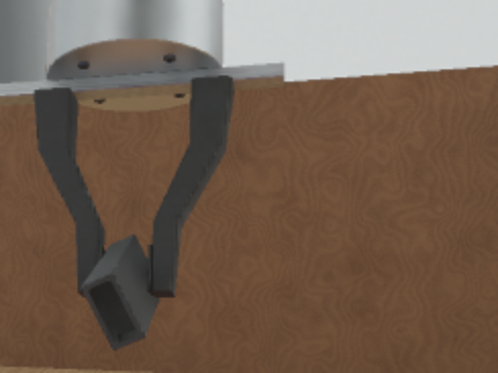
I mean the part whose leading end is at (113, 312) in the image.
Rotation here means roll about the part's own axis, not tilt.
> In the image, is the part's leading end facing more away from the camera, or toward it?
toward
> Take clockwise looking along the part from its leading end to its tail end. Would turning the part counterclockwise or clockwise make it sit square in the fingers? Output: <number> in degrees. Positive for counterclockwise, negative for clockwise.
-24
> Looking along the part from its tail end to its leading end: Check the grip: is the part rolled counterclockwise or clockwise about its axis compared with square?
clockwise
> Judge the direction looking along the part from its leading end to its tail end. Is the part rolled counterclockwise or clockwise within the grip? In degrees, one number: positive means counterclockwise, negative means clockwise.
24
